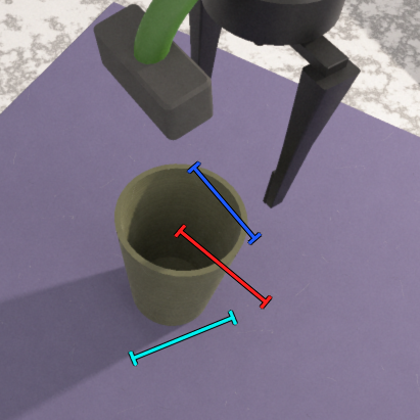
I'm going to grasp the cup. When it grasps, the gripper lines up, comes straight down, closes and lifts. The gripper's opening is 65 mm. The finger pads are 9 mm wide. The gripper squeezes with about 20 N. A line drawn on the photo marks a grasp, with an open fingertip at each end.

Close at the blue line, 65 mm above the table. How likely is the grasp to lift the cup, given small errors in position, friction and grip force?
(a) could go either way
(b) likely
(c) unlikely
c
